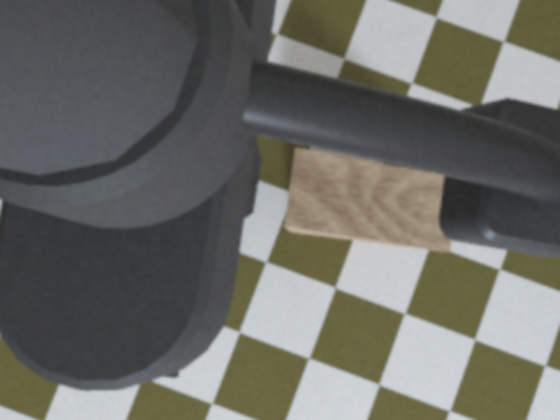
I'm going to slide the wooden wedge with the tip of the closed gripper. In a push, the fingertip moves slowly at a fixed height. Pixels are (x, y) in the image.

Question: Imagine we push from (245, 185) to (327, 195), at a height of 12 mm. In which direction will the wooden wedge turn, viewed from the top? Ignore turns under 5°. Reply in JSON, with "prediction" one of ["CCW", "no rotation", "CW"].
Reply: {"prediction": "no rotation"}
